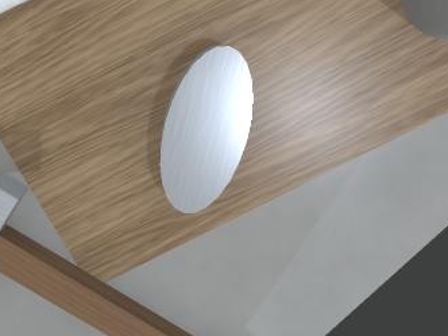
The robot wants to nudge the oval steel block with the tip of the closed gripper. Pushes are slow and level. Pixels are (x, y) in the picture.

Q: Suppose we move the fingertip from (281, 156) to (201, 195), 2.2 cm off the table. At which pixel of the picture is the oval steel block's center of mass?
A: (204, 128)

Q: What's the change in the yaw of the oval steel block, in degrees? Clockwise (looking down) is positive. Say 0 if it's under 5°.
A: 16
